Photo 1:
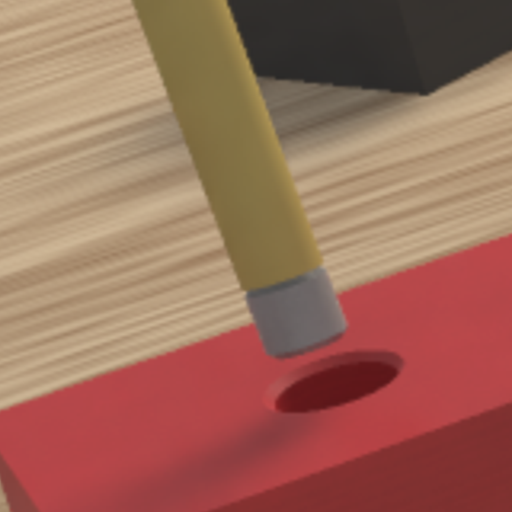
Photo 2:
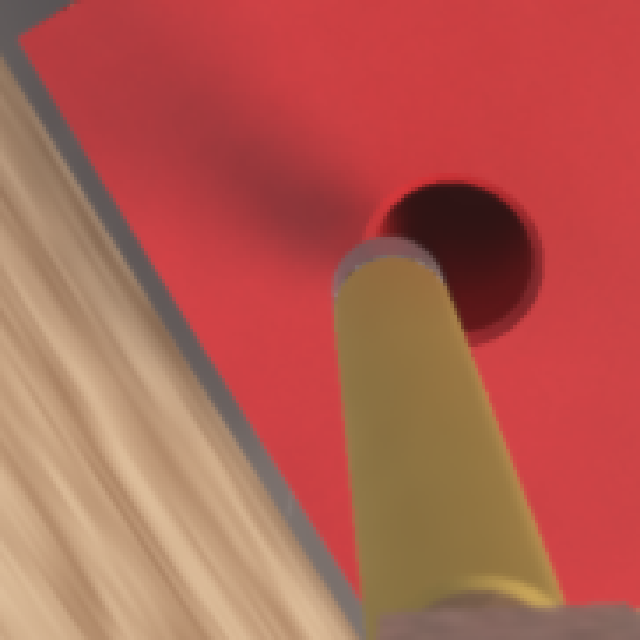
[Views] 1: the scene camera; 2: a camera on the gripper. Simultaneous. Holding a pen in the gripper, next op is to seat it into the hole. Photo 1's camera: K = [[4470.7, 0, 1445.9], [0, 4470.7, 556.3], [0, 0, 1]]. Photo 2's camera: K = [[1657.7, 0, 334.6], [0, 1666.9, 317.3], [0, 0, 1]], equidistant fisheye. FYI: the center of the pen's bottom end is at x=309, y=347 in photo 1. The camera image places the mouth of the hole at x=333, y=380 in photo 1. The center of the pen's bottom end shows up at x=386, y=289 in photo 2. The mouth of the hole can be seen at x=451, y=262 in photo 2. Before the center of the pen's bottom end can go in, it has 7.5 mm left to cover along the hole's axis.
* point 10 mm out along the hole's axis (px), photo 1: x=311, y=312
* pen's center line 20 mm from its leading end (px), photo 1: x=254, y=201
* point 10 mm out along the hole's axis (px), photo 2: x=442, y=297
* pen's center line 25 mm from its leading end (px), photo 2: x=403, y=361
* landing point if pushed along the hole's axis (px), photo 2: x=395, y=263
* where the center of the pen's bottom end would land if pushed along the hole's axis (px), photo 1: x=326, y=398

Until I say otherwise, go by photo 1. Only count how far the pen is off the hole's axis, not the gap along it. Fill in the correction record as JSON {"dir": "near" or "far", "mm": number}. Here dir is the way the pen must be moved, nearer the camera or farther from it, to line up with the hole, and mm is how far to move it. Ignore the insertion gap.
{"dir": "far", "mm": 5.5}

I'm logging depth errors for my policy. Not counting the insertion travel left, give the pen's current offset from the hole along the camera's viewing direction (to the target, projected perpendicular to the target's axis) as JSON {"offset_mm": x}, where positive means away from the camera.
{"offset_mm": -5.5}

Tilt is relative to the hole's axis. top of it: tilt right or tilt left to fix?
right

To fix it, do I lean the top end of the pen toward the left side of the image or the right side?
Right side

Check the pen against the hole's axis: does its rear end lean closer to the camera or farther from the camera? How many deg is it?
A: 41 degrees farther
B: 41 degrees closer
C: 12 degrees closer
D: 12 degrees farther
D

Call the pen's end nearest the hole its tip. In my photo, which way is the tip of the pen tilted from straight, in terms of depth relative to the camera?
Toward the camera

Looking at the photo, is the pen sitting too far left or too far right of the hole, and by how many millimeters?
Too far left, 1.6 mm

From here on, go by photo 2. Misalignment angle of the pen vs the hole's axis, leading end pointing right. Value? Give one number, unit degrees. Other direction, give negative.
-8

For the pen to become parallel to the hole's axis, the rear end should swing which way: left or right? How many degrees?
8 degrees left
